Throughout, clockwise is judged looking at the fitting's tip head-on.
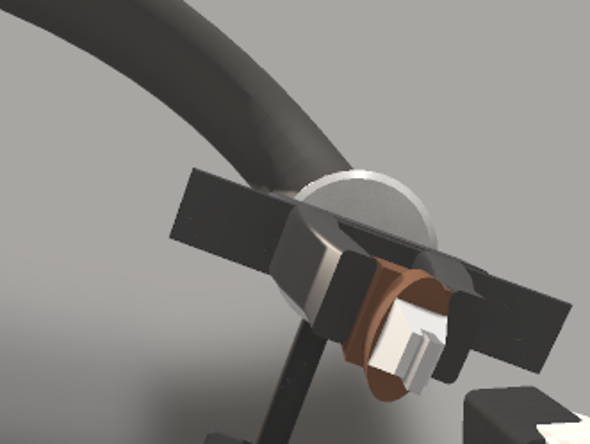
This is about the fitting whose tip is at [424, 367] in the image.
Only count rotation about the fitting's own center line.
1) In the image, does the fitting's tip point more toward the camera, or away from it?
toward
